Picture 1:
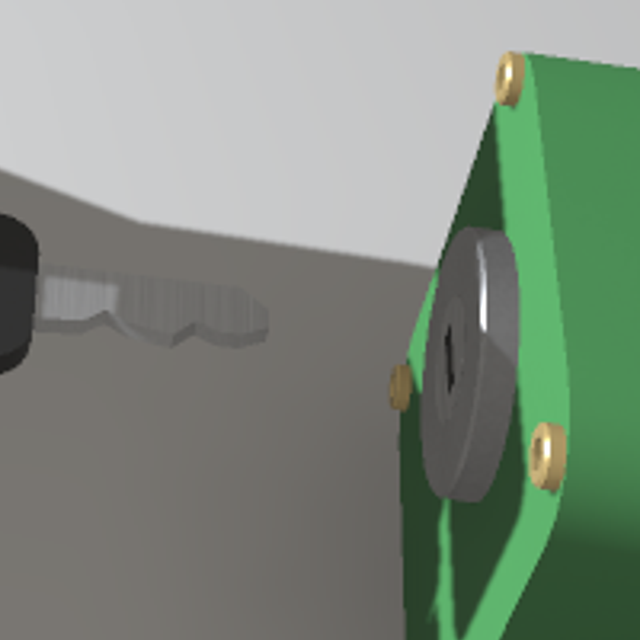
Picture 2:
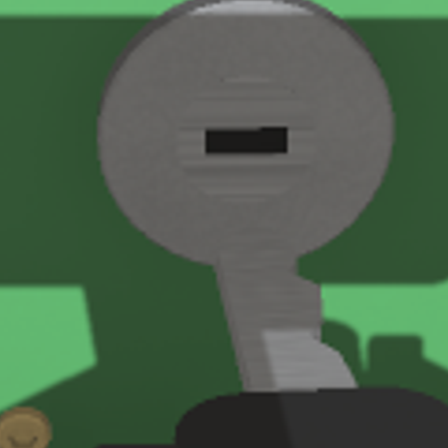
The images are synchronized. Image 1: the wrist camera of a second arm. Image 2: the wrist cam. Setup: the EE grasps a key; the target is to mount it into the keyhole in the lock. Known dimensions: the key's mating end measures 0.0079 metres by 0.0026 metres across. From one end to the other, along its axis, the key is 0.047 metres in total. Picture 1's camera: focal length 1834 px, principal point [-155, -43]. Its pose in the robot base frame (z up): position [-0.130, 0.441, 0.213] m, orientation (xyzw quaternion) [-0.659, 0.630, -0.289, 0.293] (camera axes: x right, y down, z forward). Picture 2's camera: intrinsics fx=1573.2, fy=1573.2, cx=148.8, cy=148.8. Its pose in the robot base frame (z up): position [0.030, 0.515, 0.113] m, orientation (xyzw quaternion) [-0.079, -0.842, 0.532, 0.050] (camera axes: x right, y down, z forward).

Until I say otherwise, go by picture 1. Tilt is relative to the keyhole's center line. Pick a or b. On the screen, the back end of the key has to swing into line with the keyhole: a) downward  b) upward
b
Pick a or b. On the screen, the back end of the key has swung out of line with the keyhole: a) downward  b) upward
a
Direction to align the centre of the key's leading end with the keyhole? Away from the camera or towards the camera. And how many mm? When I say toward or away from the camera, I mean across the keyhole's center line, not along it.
1 mm towards
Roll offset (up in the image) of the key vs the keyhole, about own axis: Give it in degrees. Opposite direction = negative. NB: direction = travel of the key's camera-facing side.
0
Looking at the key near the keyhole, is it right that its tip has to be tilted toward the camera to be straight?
Yes
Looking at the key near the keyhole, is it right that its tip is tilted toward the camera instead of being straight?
No
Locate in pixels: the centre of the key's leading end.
[267, 325]
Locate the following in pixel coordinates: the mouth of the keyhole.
[449, 359]
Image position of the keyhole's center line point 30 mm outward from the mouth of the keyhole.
[176, 314]
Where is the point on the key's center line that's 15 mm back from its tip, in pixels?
[132, 309]
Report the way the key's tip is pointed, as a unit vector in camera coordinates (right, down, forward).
[0.99, 0.10, -0.10]
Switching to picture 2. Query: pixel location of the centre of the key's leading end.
[256, 240]
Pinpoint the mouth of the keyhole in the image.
[246, 141]
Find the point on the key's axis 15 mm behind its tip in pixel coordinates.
[283, 330]
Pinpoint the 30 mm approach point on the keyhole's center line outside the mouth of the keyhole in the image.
[277, 295]
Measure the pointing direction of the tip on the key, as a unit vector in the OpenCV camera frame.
[-0.08, -0.43, 0.90]
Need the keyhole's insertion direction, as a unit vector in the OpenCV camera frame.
[-0.03, -0.43, 0.90]
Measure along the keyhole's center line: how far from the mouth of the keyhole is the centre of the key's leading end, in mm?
20 mm
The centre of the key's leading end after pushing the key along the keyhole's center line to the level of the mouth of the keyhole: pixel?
[238, 144]
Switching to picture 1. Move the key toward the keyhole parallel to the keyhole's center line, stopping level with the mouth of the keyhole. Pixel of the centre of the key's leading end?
[448, 355]
